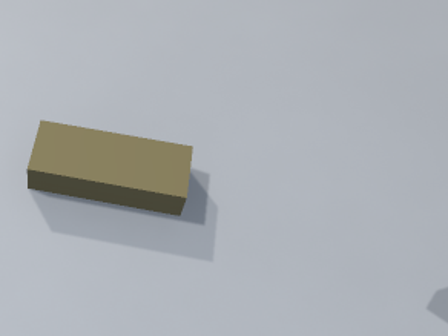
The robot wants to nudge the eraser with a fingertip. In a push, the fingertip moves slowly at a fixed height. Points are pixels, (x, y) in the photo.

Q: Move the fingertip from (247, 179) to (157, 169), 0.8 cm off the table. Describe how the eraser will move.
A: It slides along with almost no turn.
